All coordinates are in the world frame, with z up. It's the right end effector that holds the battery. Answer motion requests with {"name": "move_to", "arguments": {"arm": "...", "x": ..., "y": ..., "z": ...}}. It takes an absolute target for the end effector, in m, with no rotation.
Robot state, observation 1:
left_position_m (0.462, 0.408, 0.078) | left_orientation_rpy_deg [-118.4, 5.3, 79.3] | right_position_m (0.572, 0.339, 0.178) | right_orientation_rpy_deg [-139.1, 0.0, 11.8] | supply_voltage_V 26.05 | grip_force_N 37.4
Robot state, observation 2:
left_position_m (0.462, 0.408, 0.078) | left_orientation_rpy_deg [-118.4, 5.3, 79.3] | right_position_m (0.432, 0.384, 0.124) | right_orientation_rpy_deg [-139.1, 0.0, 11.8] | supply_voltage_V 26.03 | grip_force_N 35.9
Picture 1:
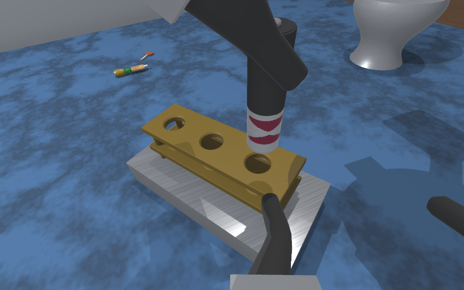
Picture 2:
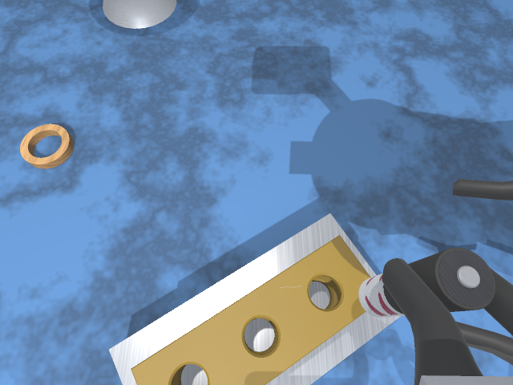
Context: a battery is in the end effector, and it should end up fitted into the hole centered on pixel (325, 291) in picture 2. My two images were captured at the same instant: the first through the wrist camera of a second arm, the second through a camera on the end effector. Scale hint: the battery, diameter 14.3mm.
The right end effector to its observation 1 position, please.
{"name": "move_to", "arguments": {"arm": "right", "x": 0.572, "y": 0.339, "z": 0.178}}
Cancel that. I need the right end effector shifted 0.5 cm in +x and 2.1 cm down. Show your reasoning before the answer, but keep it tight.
Now at (0.432, 0.384, 0.124)
Move by (0.005, 0.000, -0.021)
x: 0.432 + 0.005 = 0.437
y: 0.384 + 0.000 = 0.384
z: 0.124 - 0.021 = 0.103
Final answer: {"name": "move_to", "arguments": {"arm": "right", "x": 0.437, "y": 0.384, "z": 0.103}}
